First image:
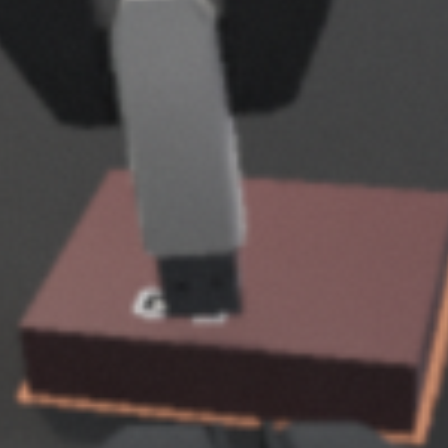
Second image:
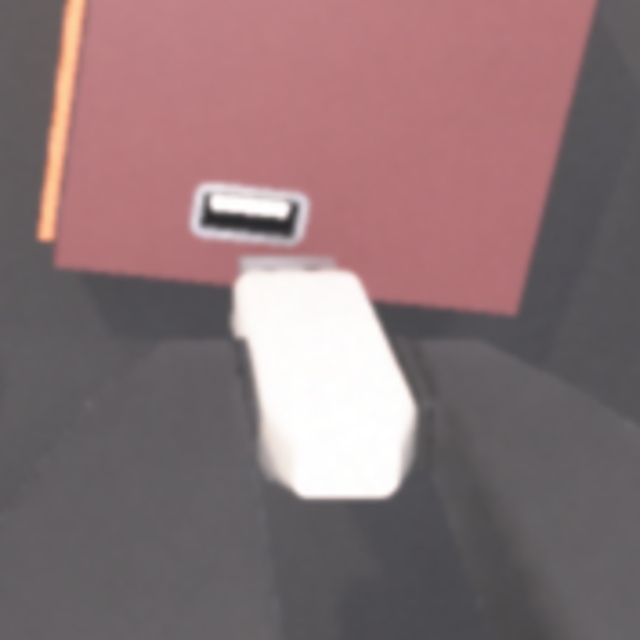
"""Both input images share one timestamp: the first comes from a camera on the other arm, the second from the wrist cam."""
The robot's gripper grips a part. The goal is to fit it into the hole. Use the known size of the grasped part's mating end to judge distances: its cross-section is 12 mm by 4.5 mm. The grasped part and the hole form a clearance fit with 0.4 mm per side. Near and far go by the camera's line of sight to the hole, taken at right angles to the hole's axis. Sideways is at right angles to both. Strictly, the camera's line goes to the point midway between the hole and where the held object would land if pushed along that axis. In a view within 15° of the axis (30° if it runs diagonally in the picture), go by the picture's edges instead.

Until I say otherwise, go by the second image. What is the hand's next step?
Swing the part's rear end 3 degrees right and 4 degrees to the far side, pivoting on its tip. Turn it 9 degrees clockwise, as seen from its rear end. Move the part 1.1 mm left and 7.8 mm to the near side. Then guide it straight in.
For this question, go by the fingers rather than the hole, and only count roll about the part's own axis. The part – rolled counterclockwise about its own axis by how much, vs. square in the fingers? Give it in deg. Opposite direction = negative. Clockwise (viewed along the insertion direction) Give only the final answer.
0
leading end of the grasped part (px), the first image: (204, 310)
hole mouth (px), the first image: (183, 305)
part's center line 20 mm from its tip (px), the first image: (188, 193)
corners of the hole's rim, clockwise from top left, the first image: (148, 293), (226, 300), (218, 318), (139, 311)
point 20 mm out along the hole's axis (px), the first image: (175, 194)
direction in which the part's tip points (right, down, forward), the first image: [0.16, 0.87, 0.47]
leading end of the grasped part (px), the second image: (285, 272)
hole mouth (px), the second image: (249, 214)
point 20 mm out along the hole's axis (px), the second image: (276, 275)
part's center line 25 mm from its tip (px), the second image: (309, 350)
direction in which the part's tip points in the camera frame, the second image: [-0.02, -0.30, 0.95]
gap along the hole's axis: 3.5 mm
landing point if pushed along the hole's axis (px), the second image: (280, 261)
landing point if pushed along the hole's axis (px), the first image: (206, 329)
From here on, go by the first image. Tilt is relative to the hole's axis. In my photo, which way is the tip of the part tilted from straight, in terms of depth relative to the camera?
Toward the camera
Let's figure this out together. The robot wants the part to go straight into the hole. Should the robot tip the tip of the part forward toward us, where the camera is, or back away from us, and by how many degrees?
Back away from us, 3 degrees.
